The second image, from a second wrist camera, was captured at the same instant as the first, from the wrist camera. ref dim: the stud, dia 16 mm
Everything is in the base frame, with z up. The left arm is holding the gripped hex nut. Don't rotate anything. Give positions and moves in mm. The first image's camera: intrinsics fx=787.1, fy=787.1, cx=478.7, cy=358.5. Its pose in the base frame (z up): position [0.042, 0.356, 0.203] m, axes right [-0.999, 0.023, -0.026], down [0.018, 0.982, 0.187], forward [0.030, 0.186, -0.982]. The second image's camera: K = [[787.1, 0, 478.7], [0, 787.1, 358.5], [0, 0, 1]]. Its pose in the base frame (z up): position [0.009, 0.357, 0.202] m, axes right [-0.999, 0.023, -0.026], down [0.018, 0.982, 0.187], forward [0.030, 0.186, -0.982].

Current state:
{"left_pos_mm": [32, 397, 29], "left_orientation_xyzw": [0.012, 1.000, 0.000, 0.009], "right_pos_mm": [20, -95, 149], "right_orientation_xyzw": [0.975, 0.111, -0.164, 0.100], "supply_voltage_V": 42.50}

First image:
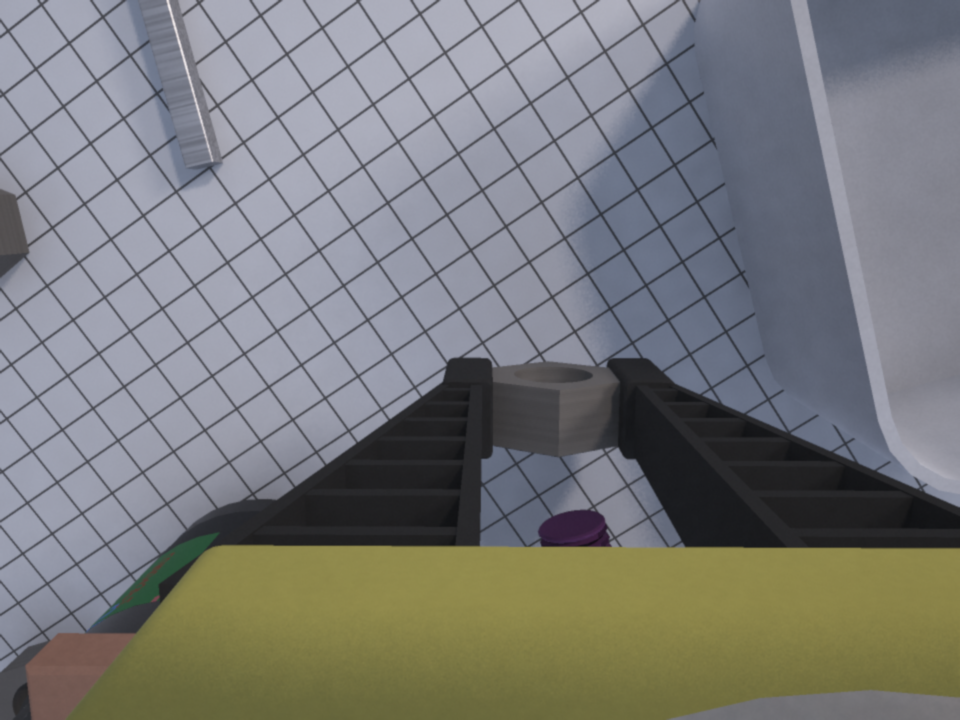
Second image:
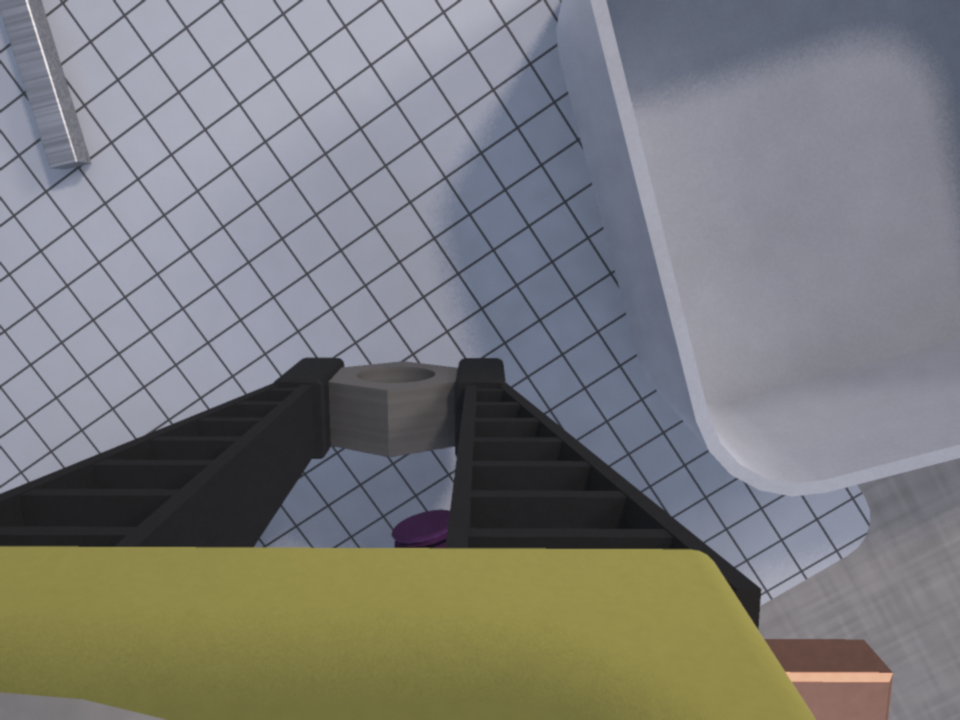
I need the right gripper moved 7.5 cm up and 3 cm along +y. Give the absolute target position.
[20, -65, 224]
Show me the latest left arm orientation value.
[0.012, 1.000, 0.000, 0.009]
